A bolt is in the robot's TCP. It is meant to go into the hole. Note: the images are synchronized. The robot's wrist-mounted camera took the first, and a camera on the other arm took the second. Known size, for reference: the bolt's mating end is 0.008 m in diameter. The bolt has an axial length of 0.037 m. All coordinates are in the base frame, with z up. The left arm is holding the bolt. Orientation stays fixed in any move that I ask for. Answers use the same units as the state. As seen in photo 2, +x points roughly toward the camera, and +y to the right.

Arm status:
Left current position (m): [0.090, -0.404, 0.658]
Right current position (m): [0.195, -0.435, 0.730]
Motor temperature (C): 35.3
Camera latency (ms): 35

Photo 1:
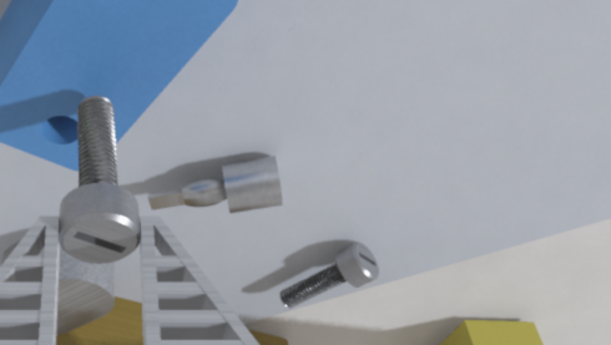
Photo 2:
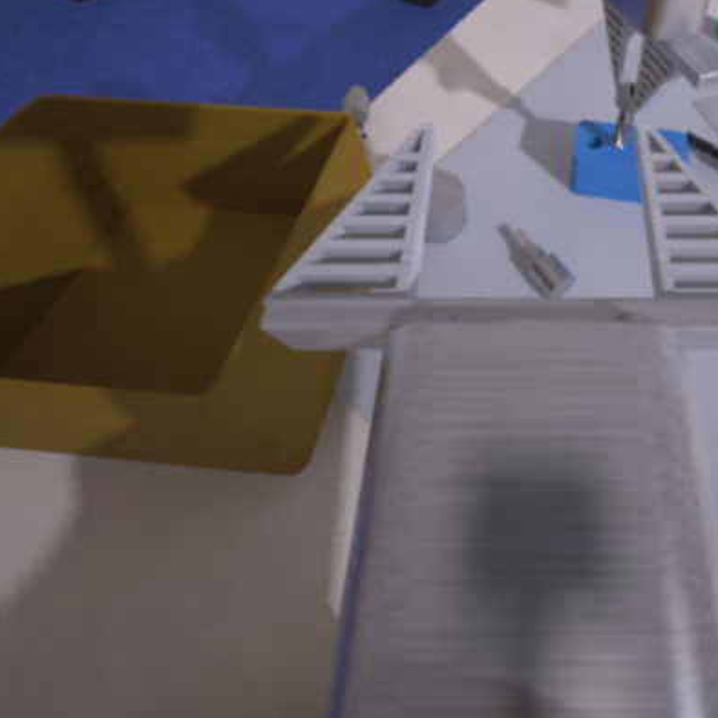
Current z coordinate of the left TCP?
0.658 m
